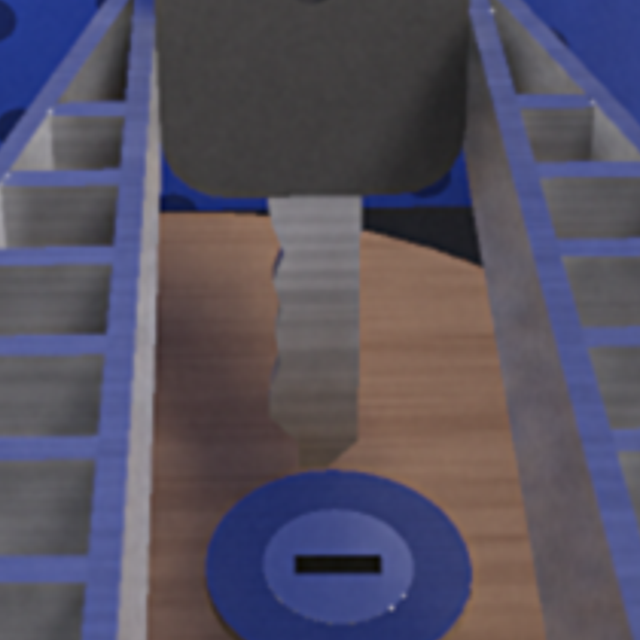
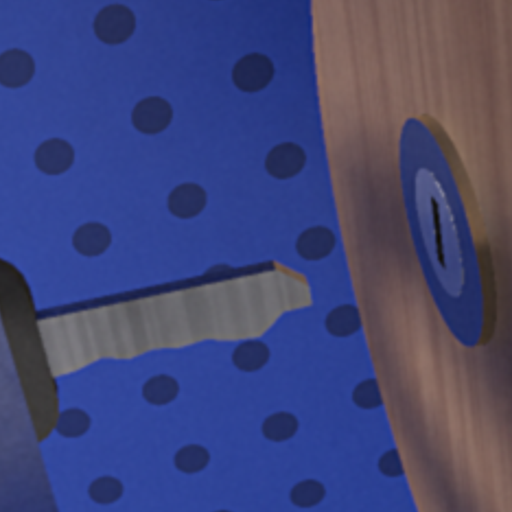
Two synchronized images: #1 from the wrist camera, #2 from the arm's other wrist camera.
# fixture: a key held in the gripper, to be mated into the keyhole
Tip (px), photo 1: (312, 460)
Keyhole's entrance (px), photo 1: (338, 564)
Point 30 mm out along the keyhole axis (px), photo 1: (342, 314)
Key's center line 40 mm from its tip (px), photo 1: (311, 68)
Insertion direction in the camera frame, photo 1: [0.02, 0.87, 0.50]
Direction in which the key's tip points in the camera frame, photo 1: [0.03, 0.90, 0.44]
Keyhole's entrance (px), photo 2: (438, 232)
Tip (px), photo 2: (308, 290)
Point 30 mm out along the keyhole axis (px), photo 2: (157, 300)
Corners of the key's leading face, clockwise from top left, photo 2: (305, 275), (308, 286), (312, 304), (308, 294)
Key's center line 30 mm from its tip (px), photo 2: (34, 347)
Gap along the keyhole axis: 14 mm
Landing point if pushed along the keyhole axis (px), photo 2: (444, 257)
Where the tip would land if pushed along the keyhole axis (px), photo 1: (311, 574)

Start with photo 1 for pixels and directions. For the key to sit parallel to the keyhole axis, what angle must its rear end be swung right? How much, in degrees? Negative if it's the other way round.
0

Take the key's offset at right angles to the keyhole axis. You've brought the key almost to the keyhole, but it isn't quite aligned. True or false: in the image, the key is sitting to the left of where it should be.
True

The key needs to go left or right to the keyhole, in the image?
Right

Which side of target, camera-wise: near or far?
Near.

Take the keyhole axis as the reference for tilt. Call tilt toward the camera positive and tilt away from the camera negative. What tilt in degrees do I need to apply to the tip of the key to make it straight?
-4°
